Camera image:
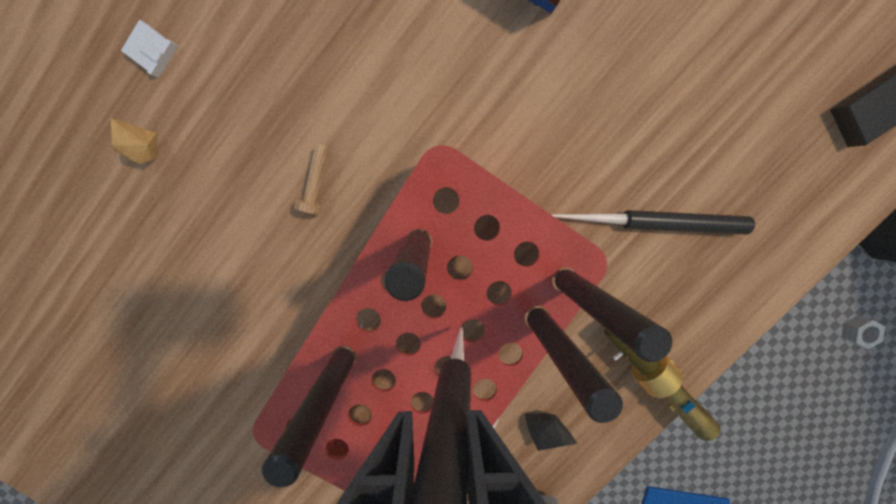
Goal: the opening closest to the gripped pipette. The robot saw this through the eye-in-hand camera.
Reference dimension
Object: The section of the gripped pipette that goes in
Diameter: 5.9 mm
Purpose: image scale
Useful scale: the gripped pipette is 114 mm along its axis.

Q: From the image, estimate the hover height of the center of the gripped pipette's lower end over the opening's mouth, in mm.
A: 8 mm
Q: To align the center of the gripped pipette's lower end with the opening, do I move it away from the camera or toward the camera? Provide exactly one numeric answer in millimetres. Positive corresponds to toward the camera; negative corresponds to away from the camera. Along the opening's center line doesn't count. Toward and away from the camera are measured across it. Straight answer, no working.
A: -5
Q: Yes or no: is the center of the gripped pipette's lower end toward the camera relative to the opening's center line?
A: Yes
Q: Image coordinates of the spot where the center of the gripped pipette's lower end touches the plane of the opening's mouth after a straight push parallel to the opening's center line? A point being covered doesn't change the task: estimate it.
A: (460, 322)
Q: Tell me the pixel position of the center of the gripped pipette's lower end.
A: (461, 328)
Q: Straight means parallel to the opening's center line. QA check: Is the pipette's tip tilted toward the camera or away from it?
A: The tip is tilted 4° away from the camera.
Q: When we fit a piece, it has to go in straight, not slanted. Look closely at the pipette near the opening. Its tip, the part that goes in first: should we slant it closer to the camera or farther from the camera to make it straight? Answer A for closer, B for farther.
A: A
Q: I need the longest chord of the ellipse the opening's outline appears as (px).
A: 25 px
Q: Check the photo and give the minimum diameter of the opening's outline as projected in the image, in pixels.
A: 24 px
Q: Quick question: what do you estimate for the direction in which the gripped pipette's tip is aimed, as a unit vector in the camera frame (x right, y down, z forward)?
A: [0.08, -0.13, 0.99]
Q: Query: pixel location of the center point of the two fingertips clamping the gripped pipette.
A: (440, 438)
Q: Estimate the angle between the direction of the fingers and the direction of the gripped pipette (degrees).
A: 15°
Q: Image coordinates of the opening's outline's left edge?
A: (460, 333)
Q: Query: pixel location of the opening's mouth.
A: (472, 331)
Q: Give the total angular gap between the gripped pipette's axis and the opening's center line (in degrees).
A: 7°
